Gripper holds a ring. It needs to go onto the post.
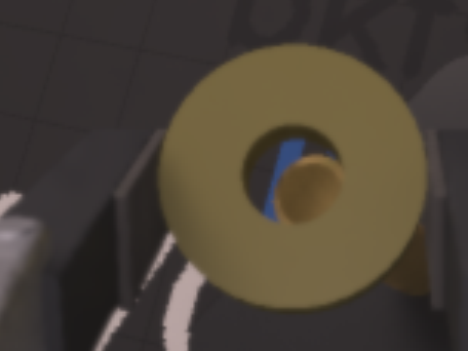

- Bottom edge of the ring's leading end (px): (295, 314)
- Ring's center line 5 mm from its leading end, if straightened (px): (284, 178)

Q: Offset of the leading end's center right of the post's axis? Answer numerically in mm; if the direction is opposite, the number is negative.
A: 0

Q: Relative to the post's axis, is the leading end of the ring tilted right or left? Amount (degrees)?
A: Left, 15°

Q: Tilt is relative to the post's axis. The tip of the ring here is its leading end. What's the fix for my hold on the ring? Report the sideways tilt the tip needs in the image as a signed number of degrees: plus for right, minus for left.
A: 15°
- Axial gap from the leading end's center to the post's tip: 5 mm

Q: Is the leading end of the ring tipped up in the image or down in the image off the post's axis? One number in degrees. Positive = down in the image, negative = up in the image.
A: -2
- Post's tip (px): (310, 195)
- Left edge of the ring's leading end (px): (170, 188)
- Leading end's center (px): (297, 187)
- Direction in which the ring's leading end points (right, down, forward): [0.00, 0.21, 0.98]
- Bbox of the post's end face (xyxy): [279, 163, 342, 227]
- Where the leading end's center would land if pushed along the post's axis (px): (310, 195)
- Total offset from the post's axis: 0 mm
